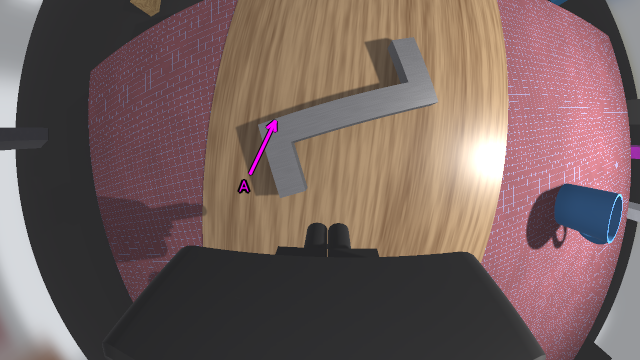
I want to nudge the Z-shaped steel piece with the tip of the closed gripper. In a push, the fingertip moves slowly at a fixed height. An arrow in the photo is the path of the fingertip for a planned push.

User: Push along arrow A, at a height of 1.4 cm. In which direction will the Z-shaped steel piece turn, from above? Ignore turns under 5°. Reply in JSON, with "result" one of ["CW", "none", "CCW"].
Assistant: {"result": "CW"}
